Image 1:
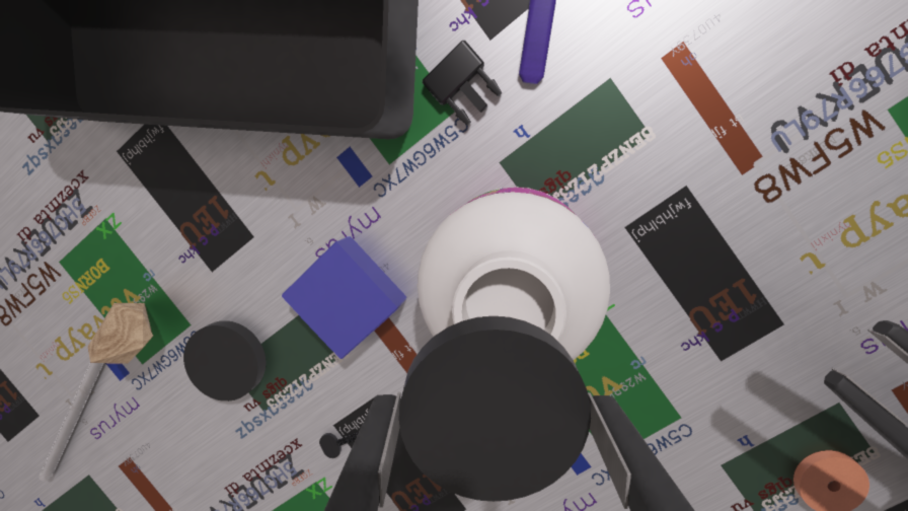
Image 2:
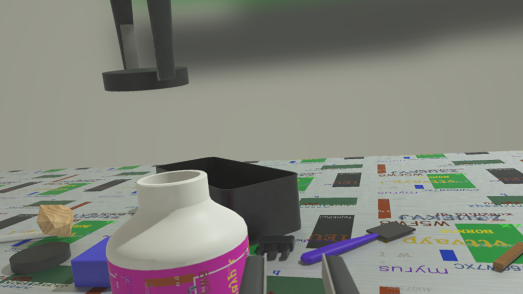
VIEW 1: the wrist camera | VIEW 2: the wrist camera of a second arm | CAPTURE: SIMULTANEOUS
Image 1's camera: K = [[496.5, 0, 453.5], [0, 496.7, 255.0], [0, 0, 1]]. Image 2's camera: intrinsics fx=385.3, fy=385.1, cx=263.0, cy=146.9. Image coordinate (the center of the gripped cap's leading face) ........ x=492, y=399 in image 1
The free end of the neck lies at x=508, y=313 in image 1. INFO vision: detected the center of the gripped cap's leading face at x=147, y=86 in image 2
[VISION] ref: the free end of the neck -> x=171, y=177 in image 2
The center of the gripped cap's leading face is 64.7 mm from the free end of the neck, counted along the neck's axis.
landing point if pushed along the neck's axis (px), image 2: x=159, y=178
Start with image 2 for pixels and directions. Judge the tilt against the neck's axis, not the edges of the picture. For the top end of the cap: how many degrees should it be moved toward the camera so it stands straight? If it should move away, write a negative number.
-8°
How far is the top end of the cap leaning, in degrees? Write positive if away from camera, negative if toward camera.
-8°
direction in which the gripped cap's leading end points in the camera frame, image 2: [0.06, 0.96, 0.26]
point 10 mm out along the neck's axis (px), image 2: x=170, y=163
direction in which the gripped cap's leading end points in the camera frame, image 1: [0.01, -0.24, 0.97]
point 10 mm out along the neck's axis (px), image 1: x=507, y=320
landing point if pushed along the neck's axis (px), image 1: x=501, y=330
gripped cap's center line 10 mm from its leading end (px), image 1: x=494, y=417
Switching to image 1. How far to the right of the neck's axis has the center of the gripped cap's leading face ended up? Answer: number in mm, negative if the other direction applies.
-1.8
